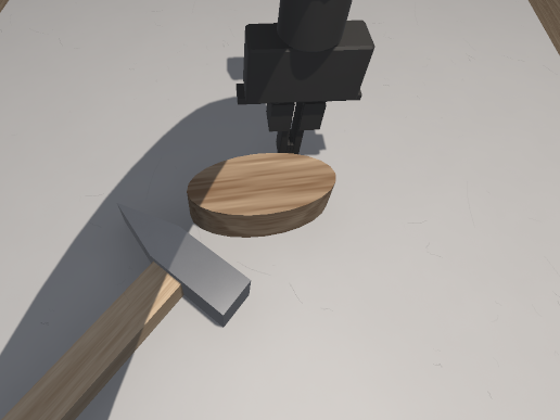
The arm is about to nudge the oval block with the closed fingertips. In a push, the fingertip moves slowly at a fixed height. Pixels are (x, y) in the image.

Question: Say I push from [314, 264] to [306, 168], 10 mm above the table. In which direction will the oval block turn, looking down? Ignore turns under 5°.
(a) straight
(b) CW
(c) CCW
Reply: c
